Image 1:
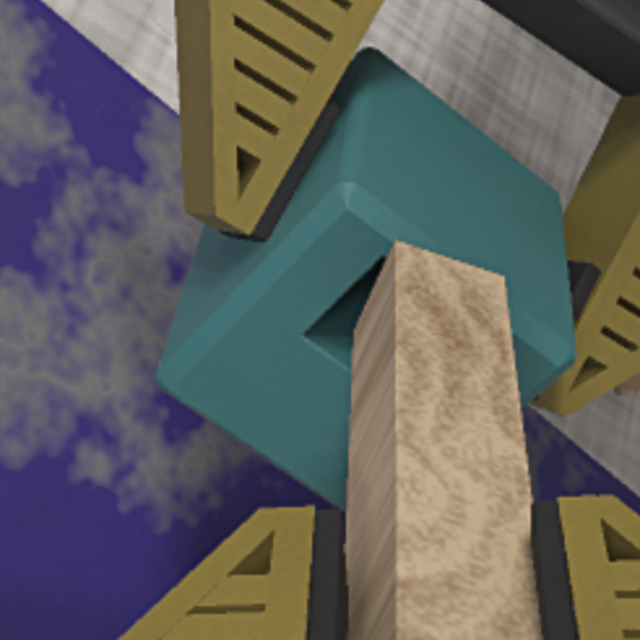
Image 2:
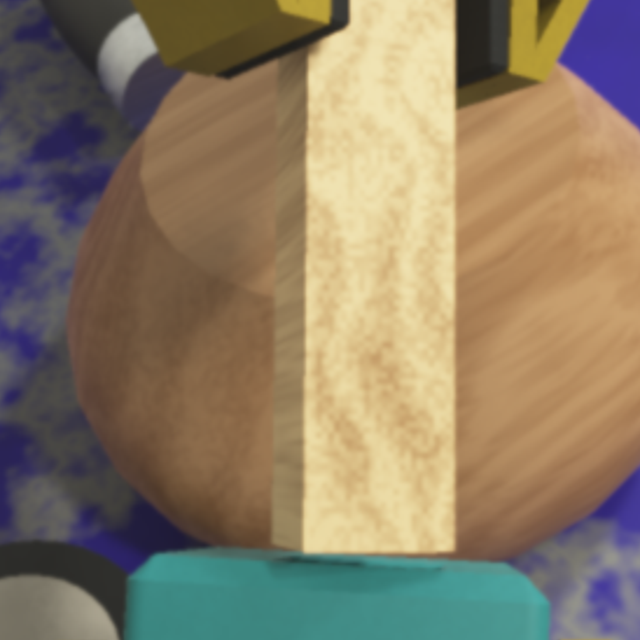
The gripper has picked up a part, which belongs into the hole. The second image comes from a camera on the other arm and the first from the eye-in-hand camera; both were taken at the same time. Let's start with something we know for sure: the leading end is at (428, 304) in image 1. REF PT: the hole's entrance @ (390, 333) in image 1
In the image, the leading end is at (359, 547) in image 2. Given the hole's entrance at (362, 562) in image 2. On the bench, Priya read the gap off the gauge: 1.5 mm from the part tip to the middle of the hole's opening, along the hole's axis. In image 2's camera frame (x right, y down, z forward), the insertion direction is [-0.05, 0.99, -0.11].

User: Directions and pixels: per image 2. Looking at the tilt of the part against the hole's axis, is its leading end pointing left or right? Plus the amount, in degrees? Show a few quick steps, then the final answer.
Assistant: Leading end at (359, 547)
30 mm back along its center line: (361, 211)
If it were straight, that would be at (375, 213)
The difference has a component of 13.9 px left
At about 11.1 px/mm, that's 13.9 / 11.1 = 1.3 mm
Its tail end leans asin(1.3 / 30) = 2° that way, so its leading end points right
Final answer: Right, 2°

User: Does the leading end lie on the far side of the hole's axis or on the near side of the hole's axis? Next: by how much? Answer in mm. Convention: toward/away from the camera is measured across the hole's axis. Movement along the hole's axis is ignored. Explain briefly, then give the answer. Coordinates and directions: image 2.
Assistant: Image 2: leading end at (359, 547), hole at (362, 562)
Image 1: leading end at (428, 304), hole at (390, 333)
Let g be the gap along the axis, d the offset away from image 2's camera, and s the offset to the right in image 2
s ≈ -0.4 mm
In image 2 it looks 1.3 mm out along the axis: 1.0 g + 0.03 d = 1.3
In image 1 it looks -3.6 mm out along the axis: 0.57 g + 0.69 d - 0.44 s = -3.6
Solving: g = 1.5 mm, d = -6.7 mm
Final answer: Near side, 6.7 mm

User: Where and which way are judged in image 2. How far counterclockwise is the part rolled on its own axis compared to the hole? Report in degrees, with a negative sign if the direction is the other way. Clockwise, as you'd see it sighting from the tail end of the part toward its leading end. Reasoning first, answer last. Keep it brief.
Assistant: Across its leading end, its midline runs from (286, 547) to (429, 547)
Matched to the hole, that would run from (285, 546) to (433, 548)
So it's rolled about 19° counterclockwise
Final answer: 19

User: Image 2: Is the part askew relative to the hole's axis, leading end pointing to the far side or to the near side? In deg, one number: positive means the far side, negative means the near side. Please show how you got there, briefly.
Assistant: If it were straight, the part would be seen about 89° from end-on
It's seen about 87° from end-on
Its tail end leans 89 - 87 = 2° to the near side, so its leading end points to the far side
Final answer: 2
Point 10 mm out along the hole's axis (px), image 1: (386, 385)
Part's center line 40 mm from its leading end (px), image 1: (437, 554)
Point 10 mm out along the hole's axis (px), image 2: (368, 455)
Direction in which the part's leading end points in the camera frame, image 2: [-0.01, 1.00, -0.08]
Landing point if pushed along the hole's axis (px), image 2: (358, 565)
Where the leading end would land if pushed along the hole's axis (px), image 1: (428, 297)

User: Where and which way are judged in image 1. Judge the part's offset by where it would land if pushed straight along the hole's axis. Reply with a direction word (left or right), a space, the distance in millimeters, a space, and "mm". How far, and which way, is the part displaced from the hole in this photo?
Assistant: right 4.0 mm

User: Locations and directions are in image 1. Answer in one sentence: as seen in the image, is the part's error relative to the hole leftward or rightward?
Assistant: Its error is rightward.

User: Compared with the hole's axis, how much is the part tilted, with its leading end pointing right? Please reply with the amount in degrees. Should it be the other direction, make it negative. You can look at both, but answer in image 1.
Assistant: -3

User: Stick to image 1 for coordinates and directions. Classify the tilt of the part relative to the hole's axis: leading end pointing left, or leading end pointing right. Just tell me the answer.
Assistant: Left
